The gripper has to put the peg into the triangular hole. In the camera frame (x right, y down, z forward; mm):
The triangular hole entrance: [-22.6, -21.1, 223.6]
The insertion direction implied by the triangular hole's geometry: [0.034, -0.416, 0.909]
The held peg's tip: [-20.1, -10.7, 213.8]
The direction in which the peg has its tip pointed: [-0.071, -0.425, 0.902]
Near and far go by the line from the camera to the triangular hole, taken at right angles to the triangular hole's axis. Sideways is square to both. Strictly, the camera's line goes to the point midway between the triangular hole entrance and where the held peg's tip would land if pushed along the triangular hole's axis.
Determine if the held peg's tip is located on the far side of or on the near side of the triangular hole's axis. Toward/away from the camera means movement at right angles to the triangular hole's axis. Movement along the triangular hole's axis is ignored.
Far side
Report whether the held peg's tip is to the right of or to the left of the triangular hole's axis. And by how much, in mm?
Right, 4.7 mm
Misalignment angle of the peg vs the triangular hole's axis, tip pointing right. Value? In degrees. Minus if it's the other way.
-5.9
